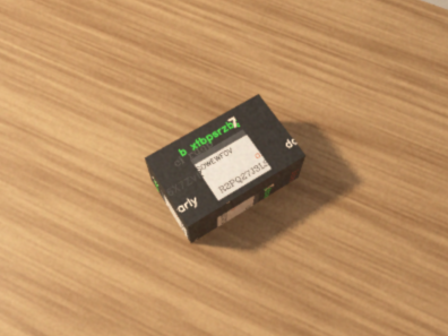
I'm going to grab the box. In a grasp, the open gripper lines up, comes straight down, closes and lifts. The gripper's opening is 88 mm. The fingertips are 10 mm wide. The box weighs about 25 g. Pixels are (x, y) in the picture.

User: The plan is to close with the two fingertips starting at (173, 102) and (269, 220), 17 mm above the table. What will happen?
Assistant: It's held firmly, and lifts cleanly.
